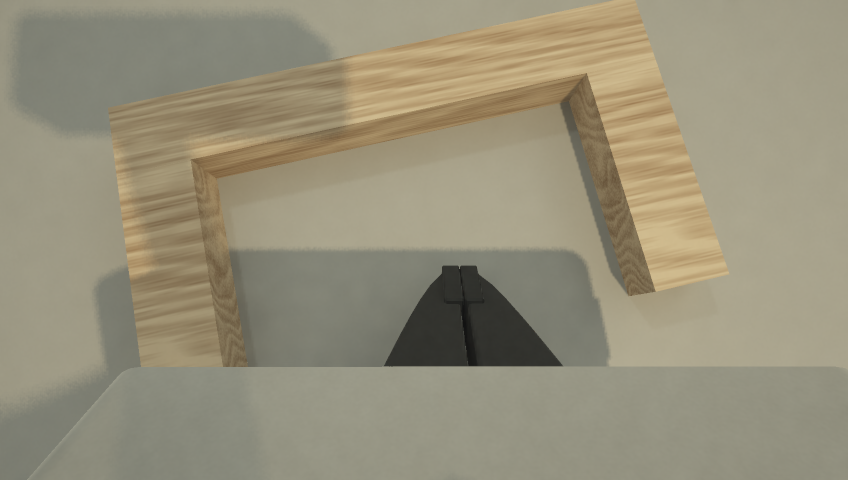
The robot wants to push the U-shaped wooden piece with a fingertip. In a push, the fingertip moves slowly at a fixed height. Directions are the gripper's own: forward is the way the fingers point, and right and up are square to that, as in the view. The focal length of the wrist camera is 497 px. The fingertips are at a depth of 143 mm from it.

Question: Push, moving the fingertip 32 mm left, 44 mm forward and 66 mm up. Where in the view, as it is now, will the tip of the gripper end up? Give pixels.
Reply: [355, 41]

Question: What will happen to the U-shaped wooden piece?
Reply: It slides along with almost no turn.
